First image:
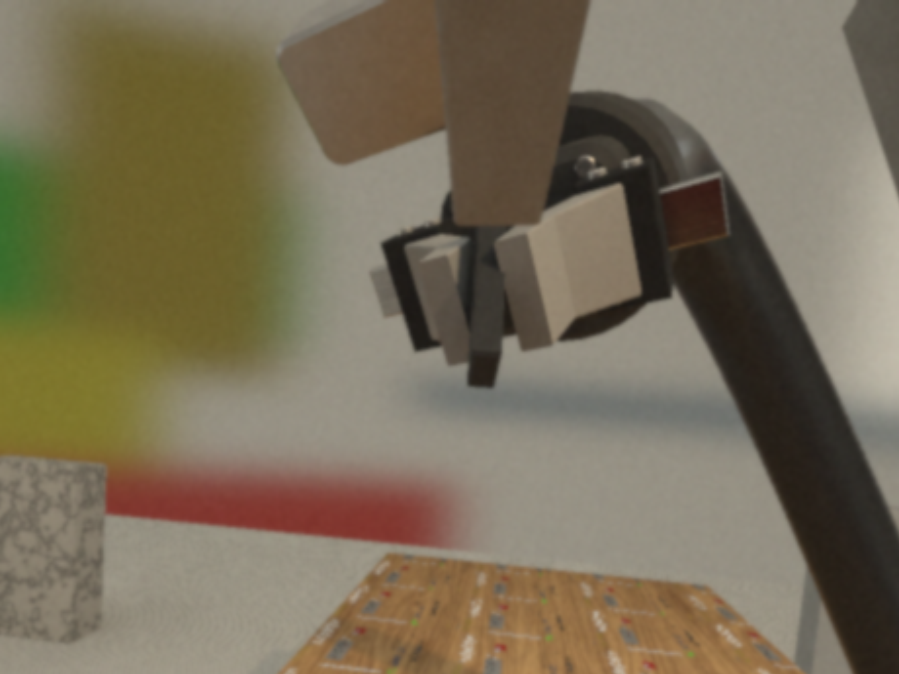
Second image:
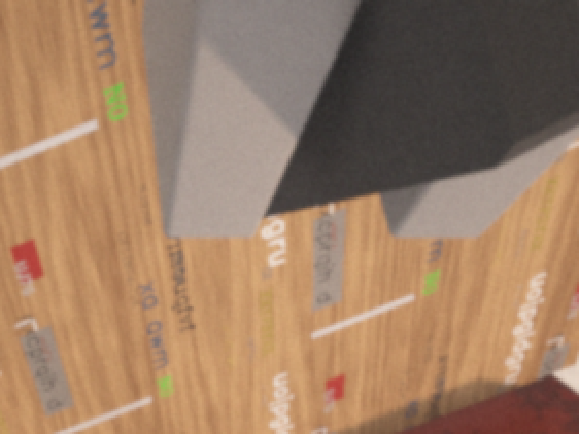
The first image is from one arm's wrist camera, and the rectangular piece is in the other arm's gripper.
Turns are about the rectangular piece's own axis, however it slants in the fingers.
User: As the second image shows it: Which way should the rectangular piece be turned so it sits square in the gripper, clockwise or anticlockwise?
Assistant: Clockwise

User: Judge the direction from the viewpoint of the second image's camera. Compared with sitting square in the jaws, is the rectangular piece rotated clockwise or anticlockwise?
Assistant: Anticlockwise

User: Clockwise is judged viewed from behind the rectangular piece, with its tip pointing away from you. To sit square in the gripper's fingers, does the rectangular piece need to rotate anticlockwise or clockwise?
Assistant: Clockwise

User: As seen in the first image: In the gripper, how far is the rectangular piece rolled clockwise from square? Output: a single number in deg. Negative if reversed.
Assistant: 27
